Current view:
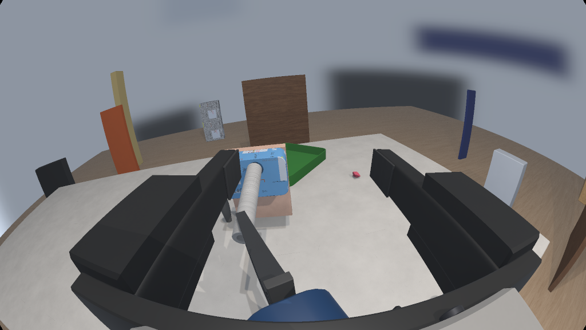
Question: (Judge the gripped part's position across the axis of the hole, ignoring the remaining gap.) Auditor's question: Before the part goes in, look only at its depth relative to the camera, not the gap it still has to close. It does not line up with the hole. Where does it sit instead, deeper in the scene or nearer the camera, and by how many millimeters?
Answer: Nearer the camera, 4 mm
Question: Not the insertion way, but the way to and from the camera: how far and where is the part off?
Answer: 4 mm too close to the camera
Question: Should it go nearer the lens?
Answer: No
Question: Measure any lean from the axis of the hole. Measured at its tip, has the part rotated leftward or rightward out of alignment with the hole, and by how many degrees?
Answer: Leftward, 3°
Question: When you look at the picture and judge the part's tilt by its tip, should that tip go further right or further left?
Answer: The tip should go further right.
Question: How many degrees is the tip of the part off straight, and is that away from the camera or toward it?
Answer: 10°, toward the camera
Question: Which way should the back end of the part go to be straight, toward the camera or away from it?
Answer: Toward the camera, by 10°.
